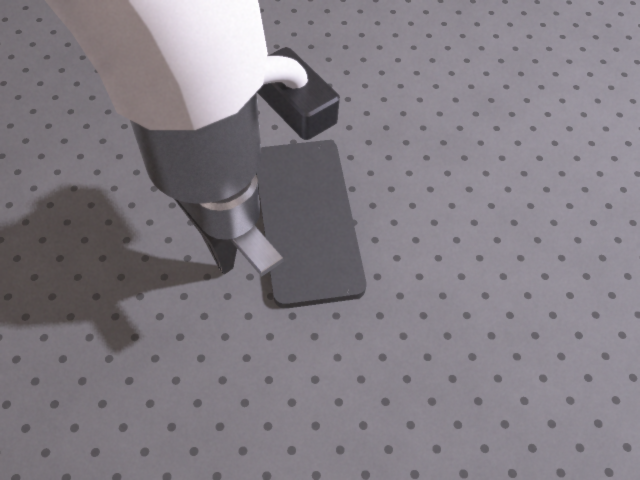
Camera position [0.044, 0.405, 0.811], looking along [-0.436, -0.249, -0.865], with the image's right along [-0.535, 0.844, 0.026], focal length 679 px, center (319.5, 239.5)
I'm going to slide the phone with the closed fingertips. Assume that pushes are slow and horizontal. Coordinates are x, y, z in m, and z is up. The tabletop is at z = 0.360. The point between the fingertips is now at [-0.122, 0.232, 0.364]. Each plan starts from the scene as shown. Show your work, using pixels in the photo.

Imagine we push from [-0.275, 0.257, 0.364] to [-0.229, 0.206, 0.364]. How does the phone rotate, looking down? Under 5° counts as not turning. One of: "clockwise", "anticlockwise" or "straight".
Center of mass: [307, 218]
Path: [361, 147] to [278, 156]
Looking along the push, its line passes 0.063 m right of the center of mass.
Pushing on the right turns it counterclockwise.
Answer: anticlockwise

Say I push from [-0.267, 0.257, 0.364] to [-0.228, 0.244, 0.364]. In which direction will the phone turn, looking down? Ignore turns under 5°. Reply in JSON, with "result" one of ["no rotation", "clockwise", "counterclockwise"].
Center of mass: [307, 218]
Path: [356, 153] to [317, 178]
Looking along the push, its line passes 0.026 m right of the center of mass.
Pushing on the right turns it counterclockwise.
Answer: {"result": "counterclockwise"}

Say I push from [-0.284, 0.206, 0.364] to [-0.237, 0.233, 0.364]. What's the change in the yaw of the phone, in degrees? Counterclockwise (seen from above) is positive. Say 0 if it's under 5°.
Center of mass: [307, 218]
Path: [314, 113] to [311, 164]
The line of the push goes through the center of mass.
That leaves almost no lever to turn it.
Answer: 0

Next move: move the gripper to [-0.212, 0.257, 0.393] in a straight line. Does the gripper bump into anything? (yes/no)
Path of the gripper's tip: [226, 269] to [321, 178]
Height above the table: 0.004 m to 0.033 m
Nothing is in the way.
Answer: no

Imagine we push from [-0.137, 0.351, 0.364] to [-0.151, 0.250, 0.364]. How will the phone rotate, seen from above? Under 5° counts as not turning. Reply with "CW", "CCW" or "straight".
Center of mass: [307, 218]
Path: [375, 335] to [268, 252]
Looking along the push, its line passes 0.042 m left of the center of mass.
Pushing on the left turns it clockwise.
Answer: CW

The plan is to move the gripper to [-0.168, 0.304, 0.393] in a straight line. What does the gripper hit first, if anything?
Path of the gripper's tip: [226, 269] to [344, 251]
Height above the table: 0.004 m to 0.033 m
Nothing is in the way.
Answer: Nothing

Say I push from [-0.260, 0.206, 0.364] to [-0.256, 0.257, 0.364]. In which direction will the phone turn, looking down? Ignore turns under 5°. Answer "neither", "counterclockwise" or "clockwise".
Center of mass: [307, 218]
Path: [298, 132] to [349, 161]
Looking along the push, its line passes 0.064 m left of the center of mass.
Pushing on the left turns it clockwise.
Answer: clockwise

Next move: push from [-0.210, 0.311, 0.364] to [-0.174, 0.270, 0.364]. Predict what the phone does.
Center of mass: [307, 218]
Path: [377, 233] to [308, 242]
Looking along the push, its line passes 0.021 m left of the center of mass.
Pushing on the left turns it clockwise.
Answer: It slides, and turns clockwise by about 25° (seen from above).
